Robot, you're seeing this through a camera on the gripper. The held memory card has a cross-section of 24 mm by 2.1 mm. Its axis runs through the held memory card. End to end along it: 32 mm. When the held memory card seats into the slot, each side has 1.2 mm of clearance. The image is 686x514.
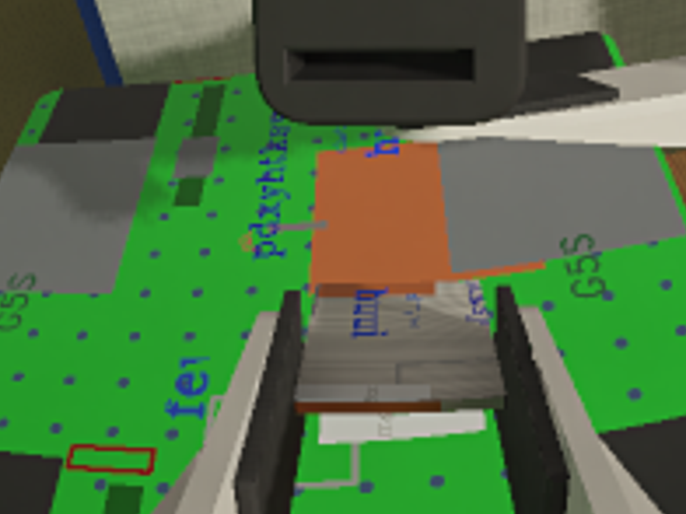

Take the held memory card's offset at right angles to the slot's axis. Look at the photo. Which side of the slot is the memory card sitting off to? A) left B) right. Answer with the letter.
B

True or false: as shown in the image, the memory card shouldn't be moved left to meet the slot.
False

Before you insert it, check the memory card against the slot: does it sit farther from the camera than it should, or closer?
Farther

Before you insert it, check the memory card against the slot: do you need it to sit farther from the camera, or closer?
Closer

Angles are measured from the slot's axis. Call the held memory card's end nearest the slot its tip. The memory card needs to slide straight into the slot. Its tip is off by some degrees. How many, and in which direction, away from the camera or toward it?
2 degrees, away from the camera.

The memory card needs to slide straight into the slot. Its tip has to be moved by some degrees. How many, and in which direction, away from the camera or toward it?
2 degrees, toward the camera.

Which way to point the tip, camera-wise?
Toward the camera.

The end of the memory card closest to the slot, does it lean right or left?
It leans left.

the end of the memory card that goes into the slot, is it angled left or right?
left

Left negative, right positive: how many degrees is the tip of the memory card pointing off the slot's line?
-5°
